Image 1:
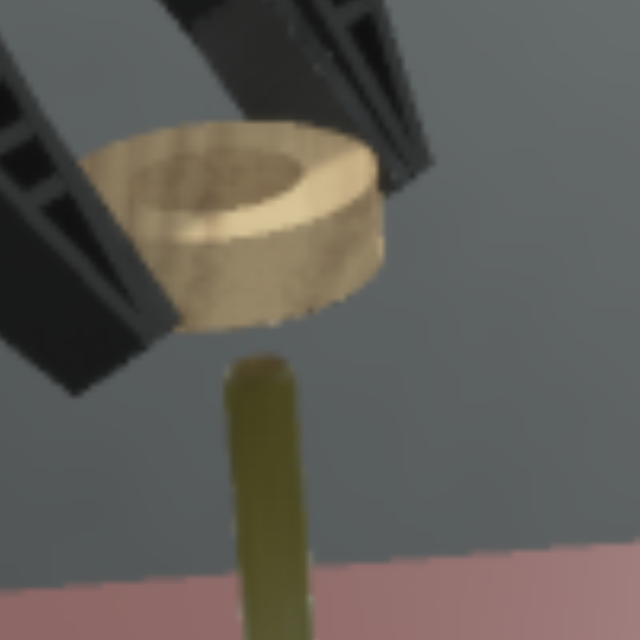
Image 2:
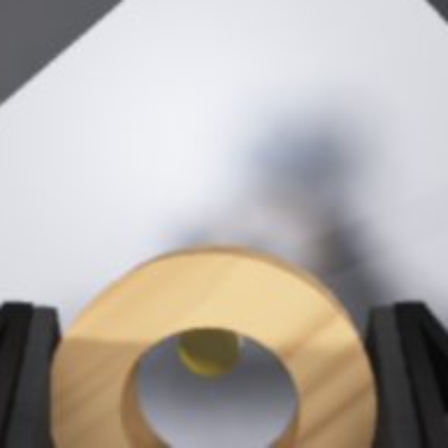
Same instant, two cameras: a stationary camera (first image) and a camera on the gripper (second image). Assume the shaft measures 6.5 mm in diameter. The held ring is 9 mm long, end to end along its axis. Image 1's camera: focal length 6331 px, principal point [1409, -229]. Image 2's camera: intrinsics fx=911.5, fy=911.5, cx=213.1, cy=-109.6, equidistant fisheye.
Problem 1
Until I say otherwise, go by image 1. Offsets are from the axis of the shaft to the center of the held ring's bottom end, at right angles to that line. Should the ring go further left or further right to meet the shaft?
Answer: right
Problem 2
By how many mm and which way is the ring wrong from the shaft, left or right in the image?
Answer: 2.4 mm left
